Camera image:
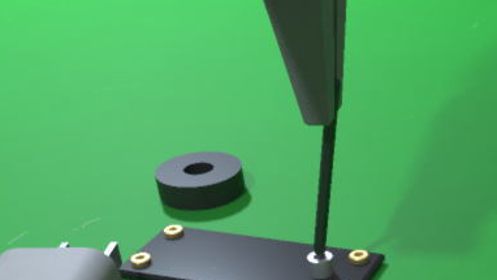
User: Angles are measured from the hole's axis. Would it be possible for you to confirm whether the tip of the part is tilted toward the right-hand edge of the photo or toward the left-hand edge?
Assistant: It is tilted toward the left-hand edge.

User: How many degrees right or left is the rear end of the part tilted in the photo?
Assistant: 10.1° right.

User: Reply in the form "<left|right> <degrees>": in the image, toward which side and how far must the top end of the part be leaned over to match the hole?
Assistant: left 10.1

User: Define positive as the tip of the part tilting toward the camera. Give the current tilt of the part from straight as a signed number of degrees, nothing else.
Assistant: -2.9

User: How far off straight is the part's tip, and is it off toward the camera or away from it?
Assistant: 2.9°, away from the camera
